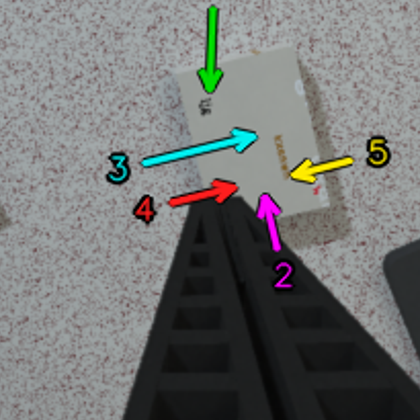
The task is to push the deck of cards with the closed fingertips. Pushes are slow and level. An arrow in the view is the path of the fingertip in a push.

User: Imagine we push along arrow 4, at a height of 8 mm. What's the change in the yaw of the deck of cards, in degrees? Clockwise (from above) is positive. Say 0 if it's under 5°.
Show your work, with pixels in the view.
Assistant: The push goes from [172, 202] to [233, 187].
In the view, it goes mostly right.
The center of mass is at [251, 136].
The push's line passes below the center of mass.
Pushing right, below the center of mass, turns it counterclockwise.
Answer: -18
